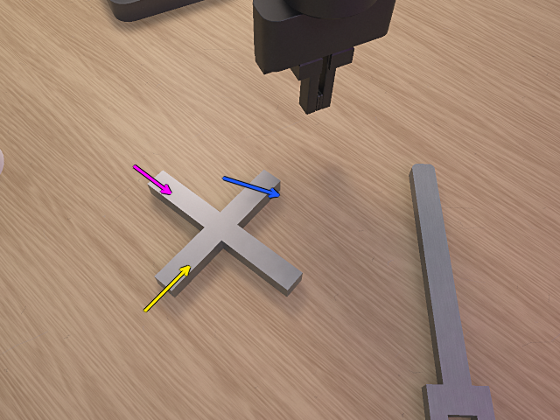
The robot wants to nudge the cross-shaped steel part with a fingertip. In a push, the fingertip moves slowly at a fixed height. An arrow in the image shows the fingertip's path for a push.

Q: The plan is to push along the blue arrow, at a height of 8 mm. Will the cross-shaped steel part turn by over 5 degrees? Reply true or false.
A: true
